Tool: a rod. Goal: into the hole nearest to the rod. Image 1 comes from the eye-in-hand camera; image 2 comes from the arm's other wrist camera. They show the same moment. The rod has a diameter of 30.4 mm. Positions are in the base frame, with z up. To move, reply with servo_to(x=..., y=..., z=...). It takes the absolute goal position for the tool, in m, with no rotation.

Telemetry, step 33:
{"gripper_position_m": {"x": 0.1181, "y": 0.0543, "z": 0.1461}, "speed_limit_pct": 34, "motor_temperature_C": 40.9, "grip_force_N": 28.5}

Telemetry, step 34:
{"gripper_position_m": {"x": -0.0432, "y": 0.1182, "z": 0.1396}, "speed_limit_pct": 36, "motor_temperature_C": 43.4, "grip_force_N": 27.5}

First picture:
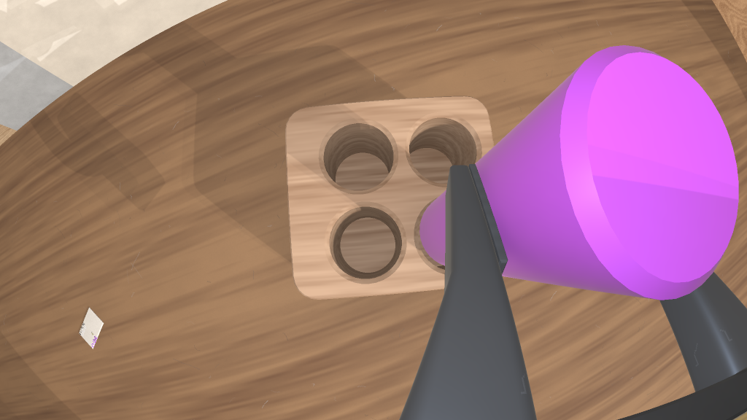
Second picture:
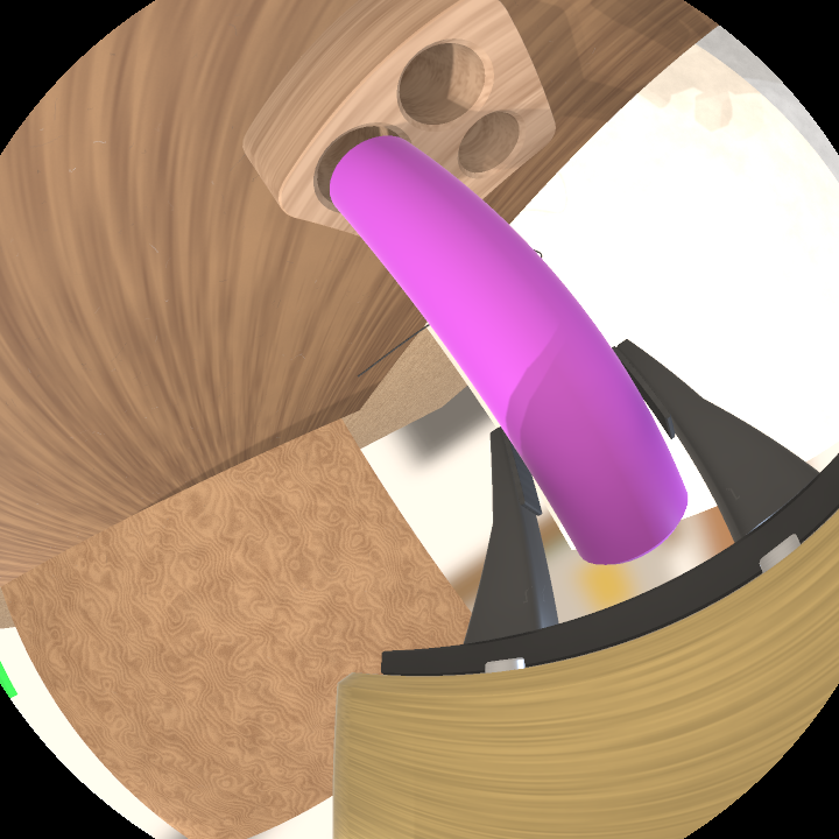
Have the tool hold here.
servo_to(x=-0.0432, y=0.1182, z=0.1396)
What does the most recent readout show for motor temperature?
43.4 C
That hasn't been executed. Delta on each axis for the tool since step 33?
{"x": -0.1613, "y": 0.0639, "z": -0.0065}
